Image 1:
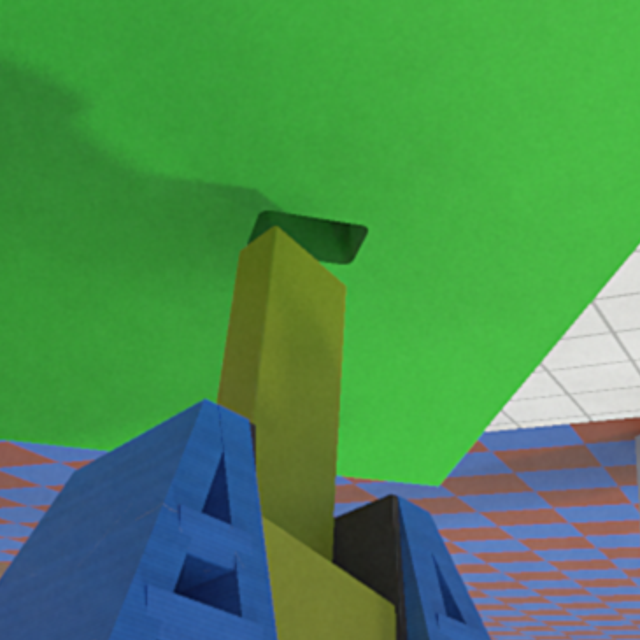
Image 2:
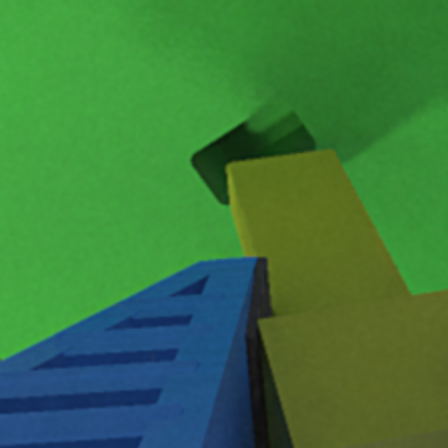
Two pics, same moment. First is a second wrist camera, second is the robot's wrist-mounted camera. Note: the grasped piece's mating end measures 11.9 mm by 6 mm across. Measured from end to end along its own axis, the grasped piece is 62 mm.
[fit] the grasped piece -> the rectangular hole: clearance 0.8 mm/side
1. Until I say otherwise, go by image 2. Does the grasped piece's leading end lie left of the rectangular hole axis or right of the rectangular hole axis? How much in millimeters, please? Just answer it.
4 mm right
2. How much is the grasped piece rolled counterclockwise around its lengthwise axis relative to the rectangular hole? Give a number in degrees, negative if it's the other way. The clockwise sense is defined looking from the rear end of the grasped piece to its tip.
-30
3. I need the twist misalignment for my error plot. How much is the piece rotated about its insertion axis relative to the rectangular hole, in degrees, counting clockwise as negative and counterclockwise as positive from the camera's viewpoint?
-30°
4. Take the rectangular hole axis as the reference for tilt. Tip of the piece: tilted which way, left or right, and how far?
12° to the left
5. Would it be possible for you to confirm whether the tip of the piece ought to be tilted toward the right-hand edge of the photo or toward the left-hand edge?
It ought to be tilted toward the right-hand edge.
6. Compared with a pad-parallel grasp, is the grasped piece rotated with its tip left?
Yes
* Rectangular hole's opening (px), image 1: (307, 238)
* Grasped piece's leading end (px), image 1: (293, 270)
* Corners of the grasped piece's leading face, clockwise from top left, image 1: (237, 252), (275, 225), (347, 287), (309, 312)
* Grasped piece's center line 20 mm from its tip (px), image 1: (280, 398)
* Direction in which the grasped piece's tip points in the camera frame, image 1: [0.09, -0.73, 0.68]
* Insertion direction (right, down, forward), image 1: [-0.03, -0.84, 0.54]
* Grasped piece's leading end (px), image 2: (282, 181)
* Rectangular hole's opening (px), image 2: (253, 153)
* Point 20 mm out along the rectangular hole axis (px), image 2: (238, 221)
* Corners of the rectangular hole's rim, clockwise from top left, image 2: (186, 158), (283, 95), (320, 148), (224, 209)
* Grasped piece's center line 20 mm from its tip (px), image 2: (316, 262)
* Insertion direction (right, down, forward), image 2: [0.00, -0.22, 0.98]
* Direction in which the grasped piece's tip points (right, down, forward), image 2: [-0.21, -0.24, 0.95]
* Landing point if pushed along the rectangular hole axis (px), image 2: (286, 157)
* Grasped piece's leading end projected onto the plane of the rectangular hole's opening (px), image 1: (290, 220)
